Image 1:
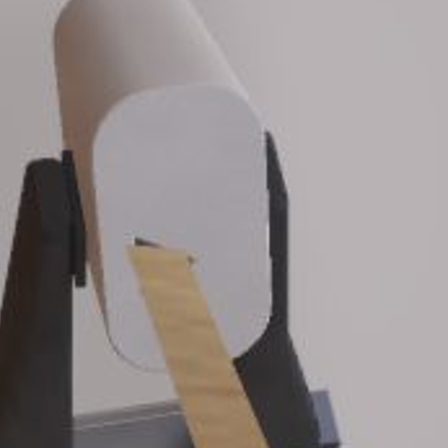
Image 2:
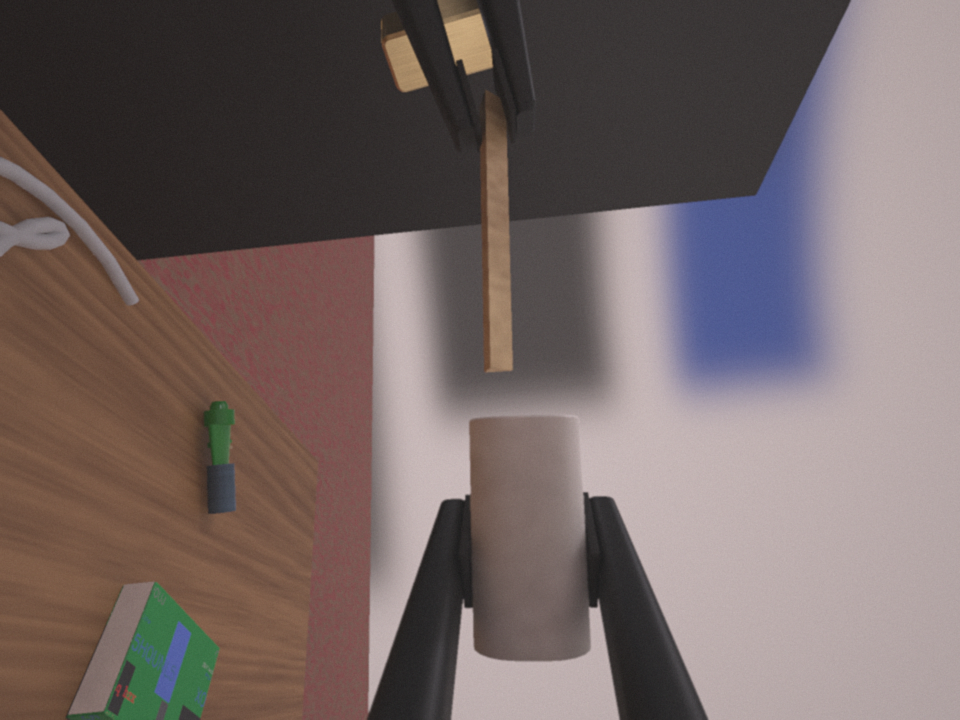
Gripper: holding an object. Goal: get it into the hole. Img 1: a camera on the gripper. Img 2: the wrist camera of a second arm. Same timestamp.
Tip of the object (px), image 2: [495, 370]
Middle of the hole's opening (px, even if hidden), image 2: [506, 421]
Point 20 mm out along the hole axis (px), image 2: [503, 333]
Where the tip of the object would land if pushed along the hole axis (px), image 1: [134, 215]
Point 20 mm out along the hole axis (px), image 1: [185, 345]
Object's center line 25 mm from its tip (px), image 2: [493, 271]
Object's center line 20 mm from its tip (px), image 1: [182, 345]
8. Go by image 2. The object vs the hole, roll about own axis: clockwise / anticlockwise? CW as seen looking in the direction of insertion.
Anticlockwise
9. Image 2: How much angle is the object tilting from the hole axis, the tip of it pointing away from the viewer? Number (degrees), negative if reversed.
0
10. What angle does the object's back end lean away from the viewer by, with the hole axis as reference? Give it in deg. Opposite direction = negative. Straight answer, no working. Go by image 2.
0
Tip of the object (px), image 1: [151, 261]
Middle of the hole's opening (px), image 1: [156, 266]
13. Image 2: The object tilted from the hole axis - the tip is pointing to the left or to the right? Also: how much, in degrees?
0 degrees
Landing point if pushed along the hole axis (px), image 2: [497, 423]
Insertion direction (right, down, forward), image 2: [0.02, 0.99, -0.17]
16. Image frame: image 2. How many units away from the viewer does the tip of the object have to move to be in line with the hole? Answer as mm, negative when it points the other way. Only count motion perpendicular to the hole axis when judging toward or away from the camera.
-8.0
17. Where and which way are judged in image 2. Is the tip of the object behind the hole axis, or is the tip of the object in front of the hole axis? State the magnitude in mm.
8.0 mm behind
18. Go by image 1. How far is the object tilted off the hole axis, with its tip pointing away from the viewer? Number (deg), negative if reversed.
0
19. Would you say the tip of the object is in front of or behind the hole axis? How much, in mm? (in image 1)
8.3 mm in front
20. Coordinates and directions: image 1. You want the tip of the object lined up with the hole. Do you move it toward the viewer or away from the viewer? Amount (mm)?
8.3 mm away
